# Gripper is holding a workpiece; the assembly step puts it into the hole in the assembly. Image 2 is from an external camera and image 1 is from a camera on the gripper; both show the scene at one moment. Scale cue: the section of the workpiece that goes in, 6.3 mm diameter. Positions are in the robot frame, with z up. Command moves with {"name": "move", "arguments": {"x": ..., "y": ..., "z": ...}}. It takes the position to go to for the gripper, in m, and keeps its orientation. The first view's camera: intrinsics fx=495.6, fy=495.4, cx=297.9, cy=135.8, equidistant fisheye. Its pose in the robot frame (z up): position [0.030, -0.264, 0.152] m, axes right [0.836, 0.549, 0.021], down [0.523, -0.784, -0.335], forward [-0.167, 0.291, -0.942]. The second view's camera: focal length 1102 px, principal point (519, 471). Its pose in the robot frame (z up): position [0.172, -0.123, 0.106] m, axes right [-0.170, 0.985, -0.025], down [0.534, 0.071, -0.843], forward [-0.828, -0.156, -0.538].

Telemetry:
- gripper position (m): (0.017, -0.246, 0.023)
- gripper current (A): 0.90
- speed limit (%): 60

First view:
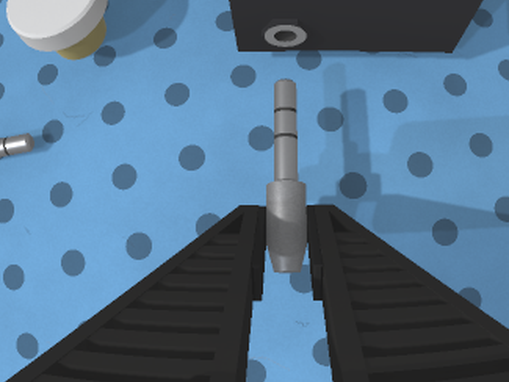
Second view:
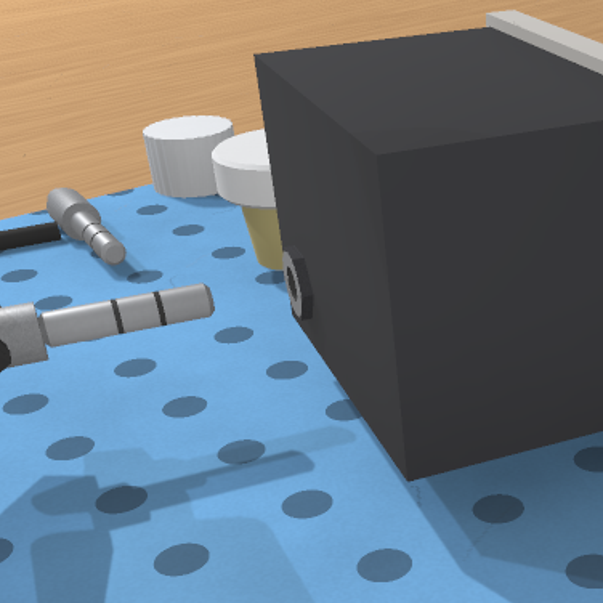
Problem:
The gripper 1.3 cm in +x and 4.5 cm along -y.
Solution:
{"name": "move", "arguments": {"x": 0.030, "y": -0.291, "z": 0.023}}
